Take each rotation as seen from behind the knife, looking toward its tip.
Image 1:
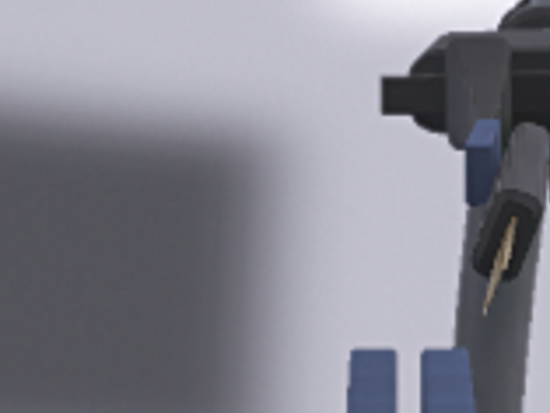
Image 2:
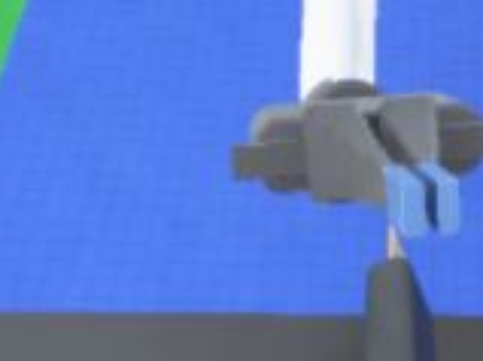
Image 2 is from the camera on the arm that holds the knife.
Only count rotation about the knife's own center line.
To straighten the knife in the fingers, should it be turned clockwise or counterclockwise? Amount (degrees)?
21 degrees clockwise

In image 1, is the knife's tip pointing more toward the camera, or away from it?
toward

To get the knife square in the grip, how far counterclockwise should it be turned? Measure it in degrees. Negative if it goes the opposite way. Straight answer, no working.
-21
